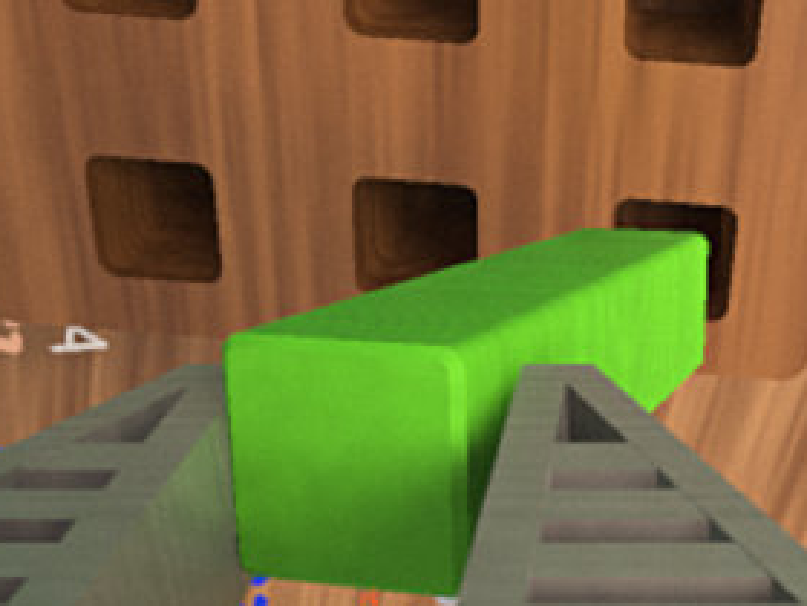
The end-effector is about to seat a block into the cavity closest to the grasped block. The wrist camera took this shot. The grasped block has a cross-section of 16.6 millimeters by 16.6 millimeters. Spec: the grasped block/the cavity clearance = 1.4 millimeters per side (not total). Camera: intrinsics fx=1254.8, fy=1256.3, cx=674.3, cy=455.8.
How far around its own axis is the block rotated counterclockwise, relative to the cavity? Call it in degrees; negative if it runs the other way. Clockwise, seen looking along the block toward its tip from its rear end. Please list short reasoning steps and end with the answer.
Across its tip, its midline runs from (639, 357) to (641, 235)
Matched to the cavity, that would run from (634, 356) to (646, 236)
So it's rolled about 5° counterclockwise
Answer: 5
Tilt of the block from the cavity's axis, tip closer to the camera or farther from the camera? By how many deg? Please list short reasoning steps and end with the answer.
Tip at (640, 297)
50 mm back along its center line: (501, 377)
If it were straight, that would be at (627, 508)
The difference has a component of 112.9 px closer to the camera
At about 10.04 px/mm, that's 112.9 / 10.04 = 11.2 mm
Its rear end leans asin(11.2 / 50) = 13° that way, so its tip points farther from the camera
Answer: farther, 13 degrees
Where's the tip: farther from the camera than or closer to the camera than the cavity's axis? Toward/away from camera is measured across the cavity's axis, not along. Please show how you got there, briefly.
Tip at (640, 297), cavity at (671, 261)
Gap along the axis ≈ 42.0 mm
Pushed straight in, it lands at (647, 194)
Its miss has a component of 66.6 px closer to the camera
Scale that way ≈ 6.21 px/mm
Offset = 66.6 / 6.21 = 10.7 mm
Answer: closer
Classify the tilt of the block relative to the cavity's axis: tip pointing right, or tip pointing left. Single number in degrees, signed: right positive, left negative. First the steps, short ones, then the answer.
Tip at (640, 297)
50 mm back along its center line: (501, 377)
If it were straight, that would be at (627, 508)
The difference has a component of 127.8 px left
At about 11.43 px/mm, that's 127.8 / 11.43 = 11.2 mm
Its rear end leans asin(11.2 / 50) = 13° that way, so its tip points right
Answer: 13
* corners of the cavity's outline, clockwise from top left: (613, 196), (740, 206), (727, 323), (606, 314)
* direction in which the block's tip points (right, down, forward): [0.22, -0.26, 0.94]
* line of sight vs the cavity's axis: 20 degrees
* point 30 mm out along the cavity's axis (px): (671, 339)
